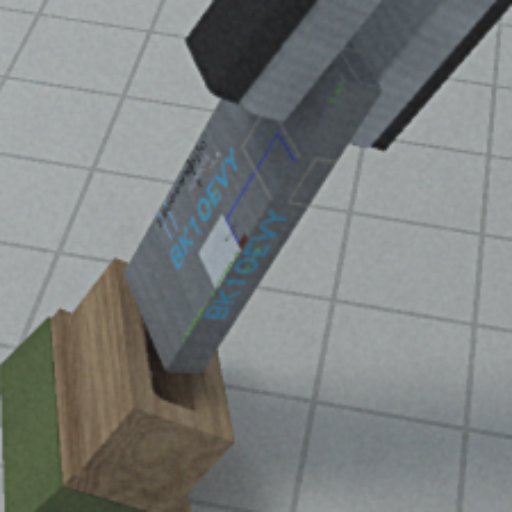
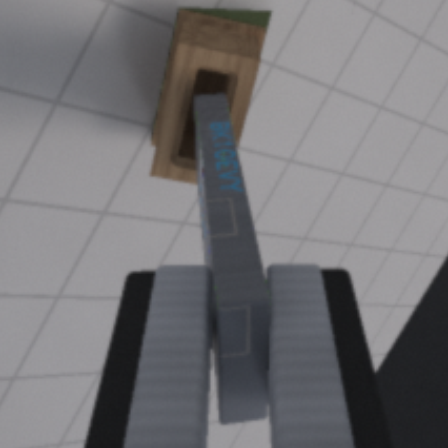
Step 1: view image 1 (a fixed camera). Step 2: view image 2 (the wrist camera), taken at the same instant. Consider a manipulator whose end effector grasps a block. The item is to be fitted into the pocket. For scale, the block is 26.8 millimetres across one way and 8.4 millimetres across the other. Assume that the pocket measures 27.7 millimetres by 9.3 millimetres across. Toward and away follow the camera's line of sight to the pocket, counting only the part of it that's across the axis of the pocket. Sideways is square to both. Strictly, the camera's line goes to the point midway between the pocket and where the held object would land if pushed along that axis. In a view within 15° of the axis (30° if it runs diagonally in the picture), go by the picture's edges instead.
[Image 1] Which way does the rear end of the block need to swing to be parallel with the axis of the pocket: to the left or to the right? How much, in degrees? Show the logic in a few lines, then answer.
Tip at (161, 323)
30 mm back along its center line: (229, 209)
If it were straight, that would be at (248, 217)
The difference has a component of 19.8 px to the left
At about 5.47 px/mm, that's 19.8 / 5.47 = 3.6 mm
Its rear end leans asin(3.6 / 30) = 7° that way, so its tip points to the right
Answer: Right, 7°
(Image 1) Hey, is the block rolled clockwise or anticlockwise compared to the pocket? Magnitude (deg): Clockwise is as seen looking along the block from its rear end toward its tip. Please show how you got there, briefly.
Across its tip, its midline runs from (144, 321) to (177, 324)
Matched to the pocket, that would run from (143, 318) to (178, 327)
So it's rolled about 13° anticlockwise
Answer: Anticlockwise, 13°
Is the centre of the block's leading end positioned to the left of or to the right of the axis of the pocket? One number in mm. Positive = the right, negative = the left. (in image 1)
-4.7
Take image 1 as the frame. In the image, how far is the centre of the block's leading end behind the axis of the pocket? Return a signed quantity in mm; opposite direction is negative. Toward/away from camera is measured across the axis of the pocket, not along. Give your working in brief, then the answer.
Image 1: tip at (161, 323), pocket at (172, 346)
Image 2: tip at (210, 137), pocket at (203, 120)
Let g be the gap along the axis, d the offset away from image 1's camera, and s the offset to the right in image 1
s ≈ -4.7 mm
In image 1 it looks 2.0 mm out along the axis: 0.83 g + 0.56 d + 0.01 s = 2.0
In image 2 it looks 2.5 mm across the axis (right is positive): -0.62 d - 0.79 s = 2.5
Solving: g = 1.1 mm, d = 2.0 mm
Answer: 2.0
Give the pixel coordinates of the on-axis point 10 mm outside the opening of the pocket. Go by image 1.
(201, 313)
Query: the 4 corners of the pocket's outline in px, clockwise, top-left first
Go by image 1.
(145, 290), (184, 305), (201, 406), (160, 391)
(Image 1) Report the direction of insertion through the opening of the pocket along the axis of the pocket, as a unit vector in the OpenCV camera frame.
[-0.55, 0.65, 0.53]
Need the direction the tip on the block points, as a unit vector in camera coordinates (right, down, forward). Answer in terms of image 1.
[-0.44, 0.70, 0.57]
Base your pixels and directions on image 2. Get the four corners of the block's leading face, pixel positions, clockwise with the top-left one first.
(195, 96), (224, 94), (224, 176), (198, 178)
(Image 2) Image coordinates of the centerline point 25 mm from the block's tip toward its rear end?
(219, 195)
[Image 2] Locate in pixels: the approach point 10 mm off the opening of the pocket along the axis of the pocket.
(201, 138)
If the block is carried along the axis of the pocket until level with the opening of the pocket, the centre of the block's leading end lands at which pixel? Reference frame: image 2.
(211, 135)
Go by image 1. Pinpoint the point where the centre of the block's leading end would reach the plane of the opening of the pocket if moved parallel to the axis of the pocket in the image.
(157, 327)
